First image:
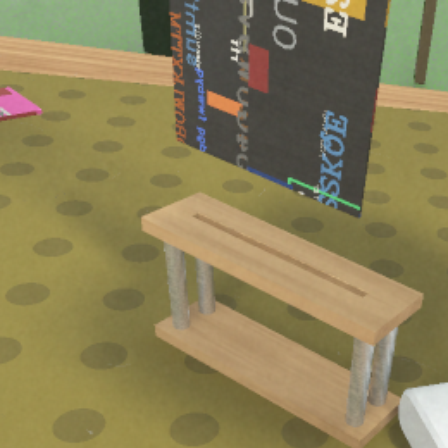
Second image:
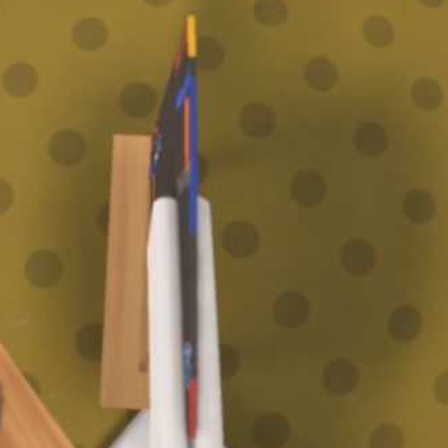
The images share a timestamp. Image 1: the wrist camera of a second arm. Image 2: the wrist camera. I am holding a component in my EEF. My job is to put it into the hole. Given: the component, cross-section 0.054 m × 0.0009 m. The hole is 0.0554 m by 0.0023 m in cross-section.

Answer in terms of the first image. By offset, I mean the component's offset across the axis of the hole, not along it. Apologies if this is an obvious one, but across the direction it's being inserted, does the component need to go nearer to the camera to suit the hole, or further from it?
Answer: nearer
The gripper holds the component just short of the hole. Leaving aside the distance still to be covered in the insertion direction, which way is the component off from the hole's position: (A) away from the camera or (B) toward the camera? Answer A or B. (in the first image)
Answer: A
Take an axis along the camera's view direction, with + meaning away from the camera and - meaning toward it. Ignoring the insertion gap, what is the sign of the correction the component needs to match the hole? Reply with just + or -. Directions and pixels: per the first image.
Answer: -
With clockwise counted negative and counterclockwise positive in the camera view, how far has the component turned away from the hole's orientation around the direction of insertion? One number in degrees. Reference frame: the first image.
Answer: +2°
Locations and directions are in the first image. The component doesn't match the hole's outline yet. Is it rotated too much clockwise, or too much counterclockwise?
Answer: It's rotated too much counterclockwise.
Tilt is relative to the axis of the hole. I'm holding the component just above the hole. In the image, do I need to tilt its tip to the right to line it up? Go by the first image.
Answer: Yes
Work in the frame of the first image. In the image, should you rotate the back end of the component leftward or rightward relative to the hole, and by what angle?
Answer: Leftward, 2°
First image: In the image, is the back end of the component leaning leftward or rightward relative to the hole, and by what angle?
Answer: Rightward, 2°
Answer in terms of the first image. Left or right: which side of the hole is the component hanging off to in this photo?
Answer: left
